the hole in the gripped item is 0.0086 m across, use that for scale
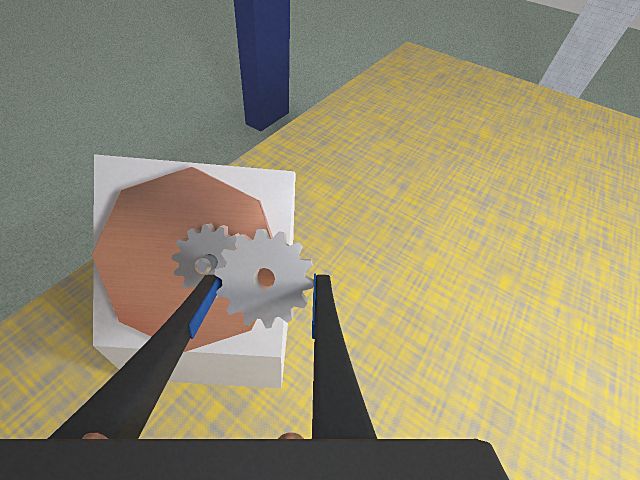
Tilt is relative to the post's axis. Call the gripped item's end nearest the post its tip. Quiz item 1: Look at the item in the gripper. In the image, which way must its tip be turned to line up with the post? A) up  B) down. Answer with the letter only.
A
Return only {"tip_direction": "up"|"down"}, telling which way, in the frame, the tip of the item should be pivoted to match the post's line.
{"tip_direction": "up"}
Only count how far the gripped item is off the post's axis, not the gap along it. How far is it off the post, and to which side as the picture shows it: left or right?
35 mm to the right
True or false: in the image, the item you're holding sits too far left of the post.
False
